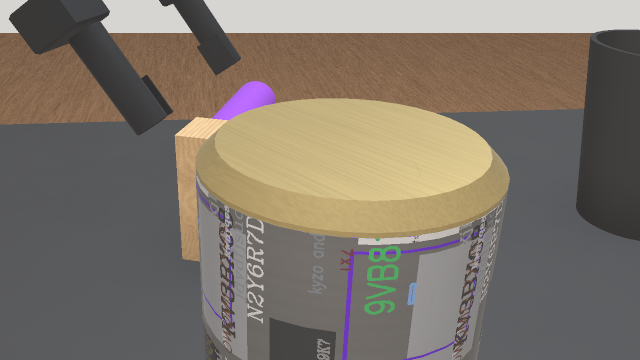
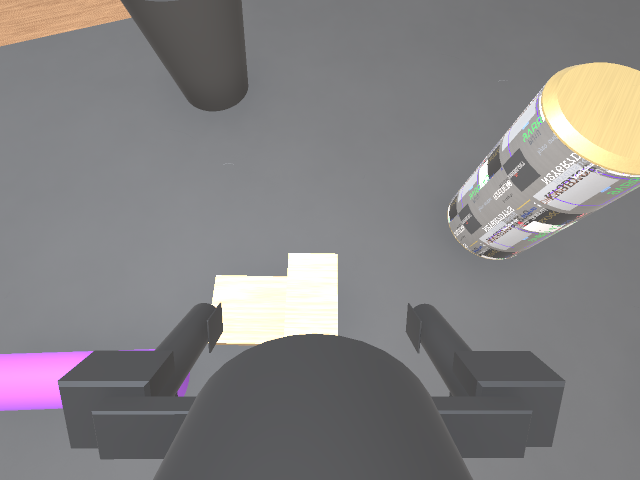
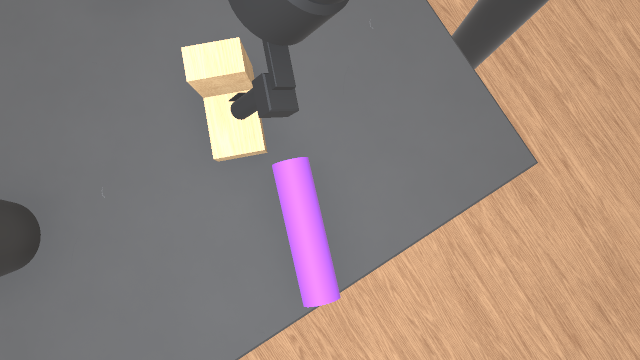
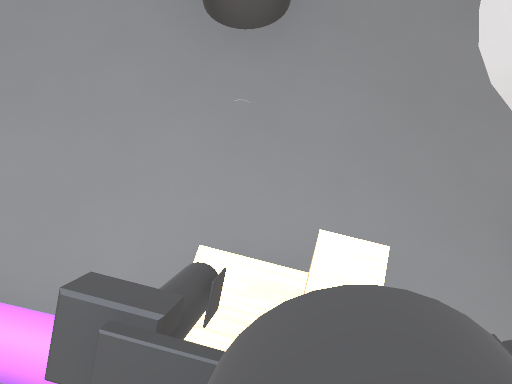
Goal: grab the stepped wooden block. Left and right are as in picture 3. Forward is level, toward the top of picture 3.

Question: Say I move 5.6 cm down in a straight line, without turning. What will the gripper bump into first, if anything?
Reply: Nothing
